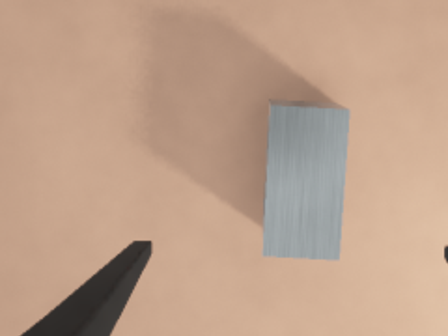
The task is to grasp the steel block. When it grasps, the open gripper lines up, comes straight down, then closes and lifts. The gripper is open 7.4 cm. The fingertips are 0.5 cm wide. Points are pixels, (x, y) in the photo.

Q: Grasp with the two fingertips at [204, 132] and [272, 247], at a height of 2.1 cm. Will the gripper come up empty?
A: Yes.
